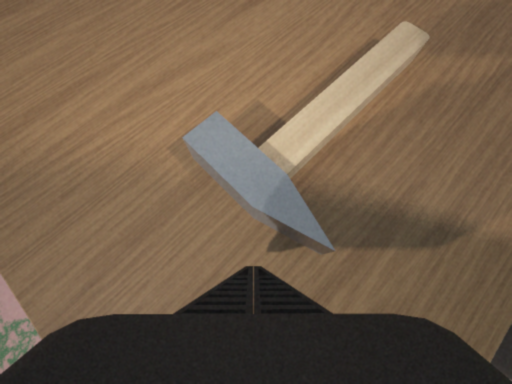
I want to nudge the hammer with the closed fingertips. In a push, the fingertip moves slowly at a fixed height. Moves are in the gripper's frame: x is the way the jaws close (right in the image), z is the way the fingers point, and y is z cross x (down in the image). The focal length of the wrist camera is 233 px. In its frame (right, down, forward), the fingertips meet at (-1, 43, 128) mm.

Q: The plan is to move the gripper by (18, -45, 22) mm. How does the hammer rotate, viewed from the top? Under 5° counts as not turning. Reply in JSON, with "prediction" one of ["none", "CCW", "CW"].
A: {"prediction": "CCW"}

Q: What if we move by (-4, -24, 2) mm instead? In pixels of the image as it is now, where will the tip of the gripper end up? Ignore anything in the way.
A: (246, 226)

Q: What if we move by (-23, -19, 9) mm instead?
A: (213, 230)
